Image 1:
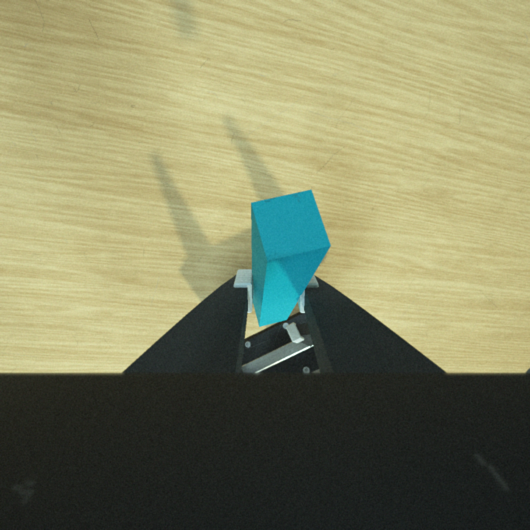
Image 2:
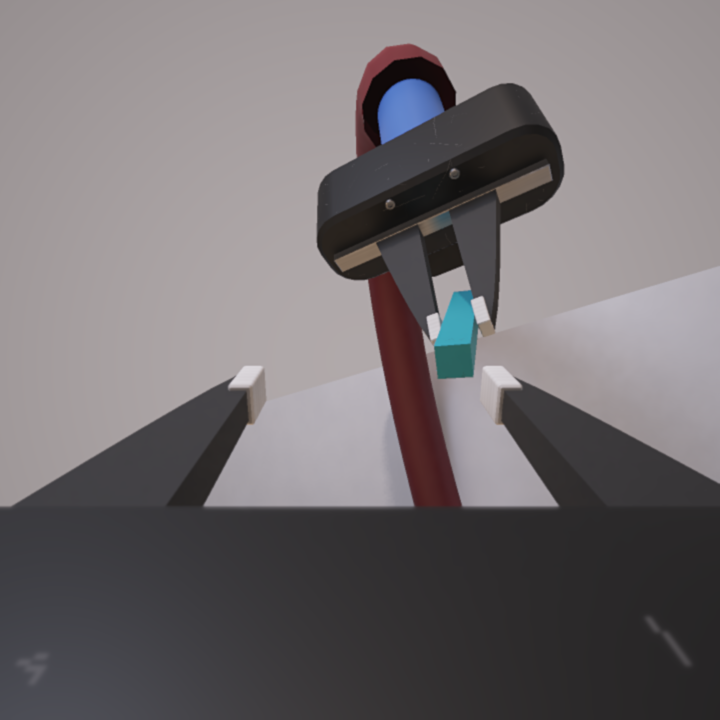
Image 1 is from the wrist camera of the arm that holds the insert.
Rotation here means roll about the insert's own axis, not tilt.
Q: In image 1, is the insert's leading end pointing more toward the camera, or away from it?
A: away
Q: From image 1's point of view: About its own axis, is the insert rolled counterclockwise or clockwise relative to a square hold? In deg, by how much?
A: 15 degrees counterclockwise
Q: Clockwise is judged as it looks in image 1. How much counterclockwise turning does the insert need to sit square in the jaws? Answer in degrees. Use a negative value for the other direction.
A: -15
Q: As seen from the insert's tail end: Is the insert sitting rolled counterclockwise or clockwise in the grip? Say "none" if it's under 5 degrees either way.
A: counterclockwise
